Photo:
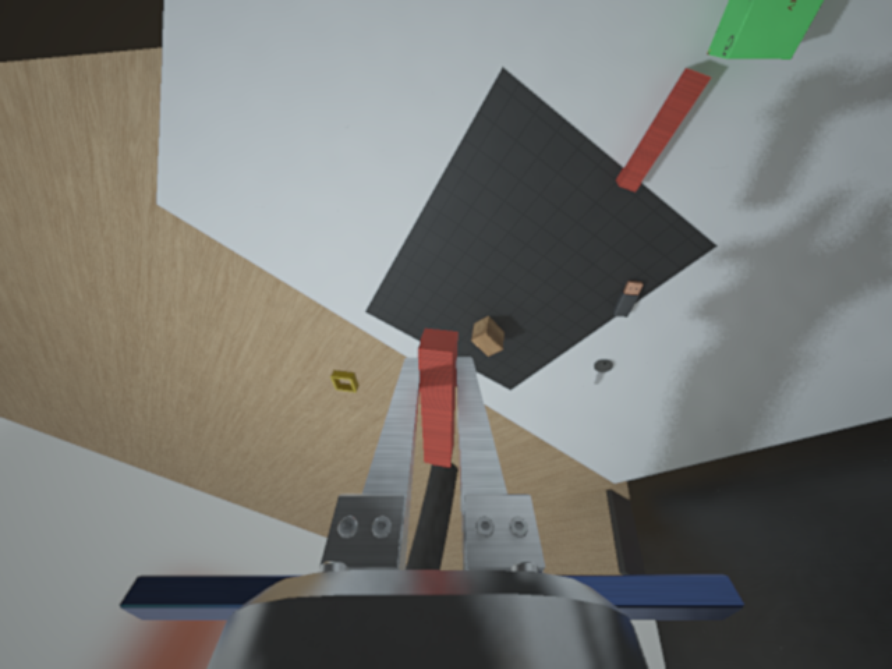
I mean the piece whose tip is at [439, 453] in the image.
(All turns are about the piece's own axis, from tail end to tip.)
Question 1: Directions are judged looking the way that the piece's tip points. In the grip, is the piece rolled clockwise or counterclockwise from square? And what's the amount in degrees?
Clockwise, 10 degrees
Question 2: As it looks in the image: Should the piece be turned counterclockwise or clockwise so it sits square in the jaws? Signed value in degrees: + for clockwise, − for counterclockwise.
-10
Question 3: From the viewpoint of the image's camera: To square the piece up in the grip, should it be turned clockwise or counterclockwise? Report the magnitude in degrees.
Counterclockwise, 10 degrees
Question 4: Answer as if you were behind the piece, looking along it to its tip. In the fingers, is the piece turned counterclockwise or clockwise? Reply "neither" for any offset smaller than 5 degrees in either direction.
Clockwise
